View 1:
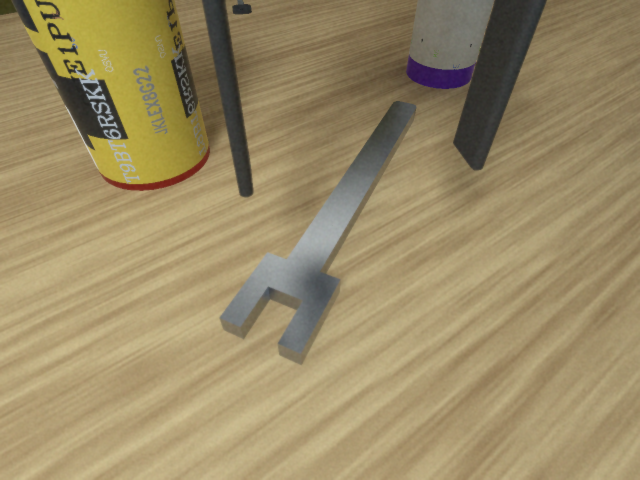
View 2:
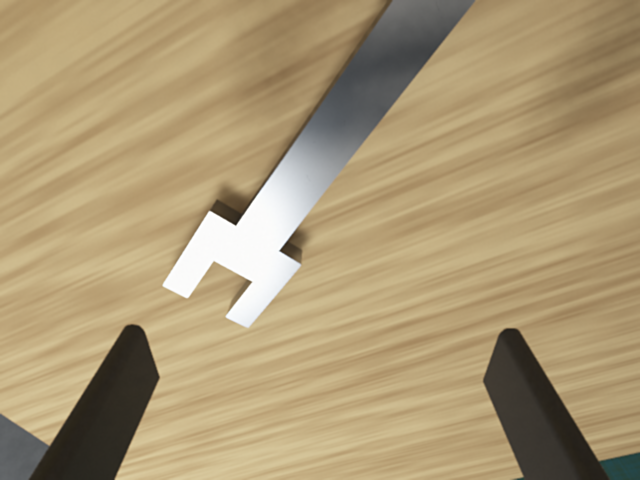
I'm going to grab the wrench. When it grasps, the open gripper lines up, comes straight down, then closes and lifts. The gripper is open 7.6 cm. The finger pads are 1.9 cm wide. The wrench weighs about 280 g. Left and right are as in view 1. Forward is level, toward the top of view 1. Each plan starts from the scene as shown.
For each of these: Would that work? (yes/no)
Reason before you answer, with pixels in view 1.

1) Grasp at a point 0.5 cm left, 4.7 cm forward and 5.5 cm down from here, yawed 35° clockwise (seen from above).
Open fingertips: (274, 178) and (404, 218)
Their height above the table: 0.5 cm
Way in: clear.
The fingers overlap it by 0.5 cm from their tips.
Width at the pads: 1.6 cm
Once gripped, the pads press on it head-on.
Weight: about 280 g
Center of mass: (346, 202), 0.2 cm horizontally from the middle of where it's gripped
The pads can hold that.
Answer: yes

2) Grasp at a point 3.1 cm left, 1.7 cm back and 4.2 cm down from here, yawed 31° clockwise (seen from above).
Open fingertips: (196, 253) and (368, 306)
Their height above the table: 1.7 cm
Way in: clear.
Between the pads: nothing. They close 0.8 cm short of it.
Answer: no
